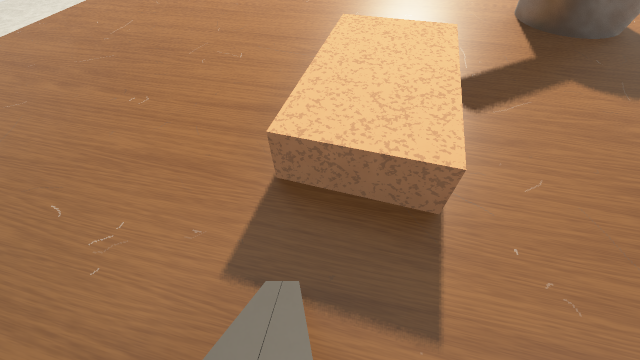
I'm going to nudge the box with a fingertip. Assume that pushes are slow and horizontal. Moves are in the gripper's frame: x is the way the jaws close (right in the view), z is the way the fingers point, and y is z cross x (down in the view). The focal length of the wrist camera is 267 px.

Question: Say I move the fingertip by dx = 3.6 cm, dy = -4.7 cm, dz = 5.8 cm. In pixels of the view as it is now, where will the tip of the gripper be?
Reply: [357, 156]

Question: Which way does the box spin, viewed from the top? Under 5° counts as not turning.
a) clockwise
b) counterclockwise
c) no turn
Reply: c

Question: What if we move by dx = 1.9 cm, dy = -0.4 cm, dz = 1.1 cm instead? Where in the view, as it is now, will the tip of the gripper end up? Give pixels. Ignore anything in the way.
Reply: [329, 267]

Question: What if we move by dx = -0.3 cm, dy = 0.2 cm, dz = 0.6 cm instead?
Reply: [278, 286]
